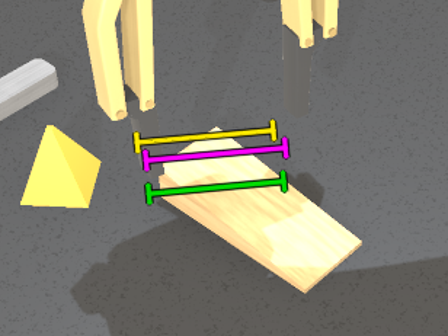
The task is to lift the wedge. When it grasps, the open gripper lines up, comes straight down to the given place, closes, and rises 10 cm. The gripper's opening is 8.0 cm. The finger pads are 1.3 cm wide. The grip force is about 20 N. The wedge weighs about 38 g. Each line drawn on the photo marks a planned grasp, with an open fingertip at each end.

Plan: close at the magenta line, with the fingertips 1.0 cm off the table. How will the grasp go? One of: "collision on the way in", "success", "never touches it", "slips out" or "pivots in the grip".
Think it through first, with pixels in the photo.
Open fingertips: (146, 160) and (285, 147)
Way in: clear.
The fingers overlap it by 1.3 cm from their tips.
They meet a corner or a slope.
That's too steep for friction to hold.
Answer: slips out
